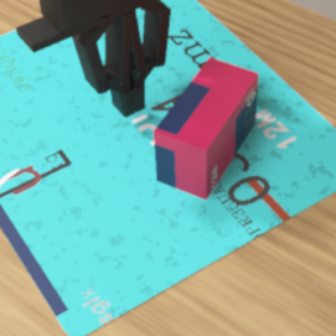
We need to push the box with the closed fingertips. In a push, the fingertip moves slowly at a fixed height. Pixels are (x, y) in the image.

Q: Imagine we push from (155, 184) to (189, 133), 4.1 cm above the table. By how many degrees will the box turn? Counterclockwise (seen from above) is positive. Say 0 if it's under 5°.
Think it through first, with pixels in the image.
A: In the image, it goes mostly up.
The center of mass is at (207, 126). Projected to the push's height, it's at (208, 106).
The push's line passes through the center of mass.
Pushing up, through the center of mass, slides it with almost no turn.
Answer: 0
